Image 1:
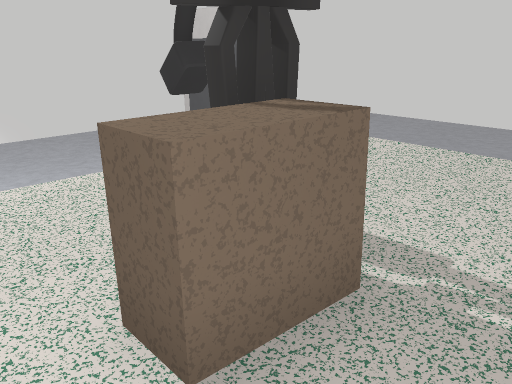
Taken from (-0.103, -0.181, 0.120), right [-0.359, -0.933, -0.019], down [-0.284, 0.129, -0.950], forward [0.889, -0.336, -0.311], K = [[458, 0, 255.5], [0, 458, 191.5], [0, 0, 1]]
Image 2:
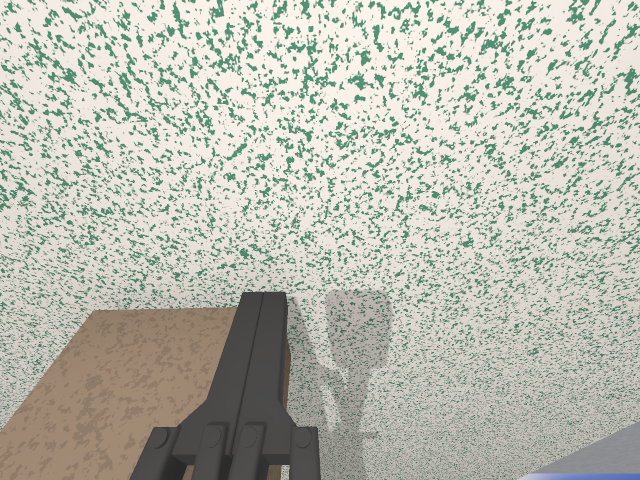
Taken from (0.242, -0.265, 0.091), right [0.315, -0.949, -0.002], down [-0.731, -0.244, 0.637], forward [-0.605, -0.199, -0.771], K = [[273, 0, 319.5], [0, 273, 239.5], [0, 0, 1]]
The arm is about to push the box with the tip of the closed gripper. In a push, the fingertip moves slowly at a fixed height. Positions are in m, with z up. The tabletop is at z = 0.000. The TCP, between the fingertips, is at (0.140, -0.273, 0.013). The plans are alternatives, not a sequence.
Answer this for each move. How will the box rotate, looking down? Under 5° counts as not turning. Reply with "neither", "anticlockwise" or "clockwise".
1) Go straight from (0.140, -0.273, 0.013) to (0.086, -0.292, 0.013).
clockwise
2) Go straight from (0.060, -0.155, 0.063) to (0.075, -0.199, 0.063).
neither
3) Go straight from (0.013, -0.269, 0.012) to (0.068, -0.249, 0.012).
neither
